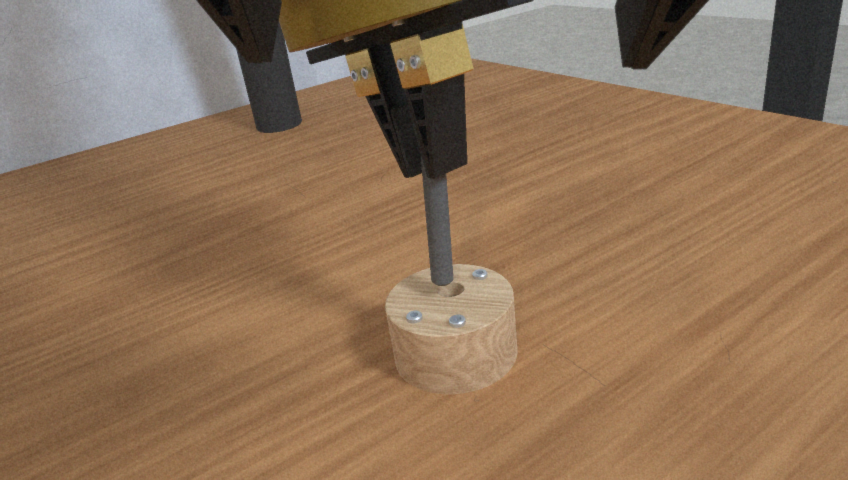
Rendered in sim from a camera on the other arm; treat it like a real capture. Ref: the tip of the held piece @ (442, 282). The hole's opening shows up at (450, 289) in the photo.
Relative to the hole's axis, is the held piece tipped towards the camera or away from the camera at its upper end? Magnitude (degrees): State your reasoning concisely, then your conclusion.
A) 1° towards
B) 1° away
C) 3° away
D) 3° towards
Tip at (442, 282)
30 mm back along its center line: (437, 217)
If it were straight, that would be at (434, 219)
The difference has a component of 1.9 px away from the camera
At about 1.08 px/mm, that's 1.9 / 1.08 = 1.8 mm
Its upper end leans asin(1.8 / 30) = 3° that way, so its tip points towards the camera
Answer: C

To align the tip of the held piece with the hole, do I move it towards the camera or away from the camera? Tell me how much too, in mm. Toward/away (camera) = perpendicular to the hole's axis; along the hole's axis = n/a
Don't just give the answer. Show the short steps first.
Tip at (442, 282), hole at (450, 289)
Gap along the axis ≈ 6.2 mm
Pushed straight in, it lands at (444, 294)
Its miss has a component of 4.5 px towards the camera
Scale that way ≈ 1.24 px/mm
Offset = 4.5 / 1.24 = 3.6 mm
Answer: away, 3.6 mm

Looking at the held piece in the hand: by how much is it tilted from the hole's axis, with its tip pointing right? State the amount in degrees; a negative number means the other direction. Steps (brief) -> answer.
Tip at (442, 282)
30 mm back along its center line: (437, 217)
If it were straight, that would be at (434, 219)
The difference has a component of 3.4 px right
At about 2.46 px/mm, that's 3.4 / 2.46 = 1.4 mm
Its upper end leans asin(1.4 / 30) = 3° that way, so its tip points left
Answer: -3

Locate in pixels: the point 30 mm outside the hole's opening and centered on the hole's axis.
(442, 228)

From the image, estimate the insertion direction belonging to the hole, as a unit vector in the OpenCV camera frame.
[0.12, 0.87, 0.47]

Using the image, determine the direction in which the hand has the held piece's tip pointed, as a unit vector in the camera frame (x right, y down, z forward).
[0.08, 0.90, 0.42]

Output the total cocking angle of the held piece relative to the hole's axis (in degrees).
4°
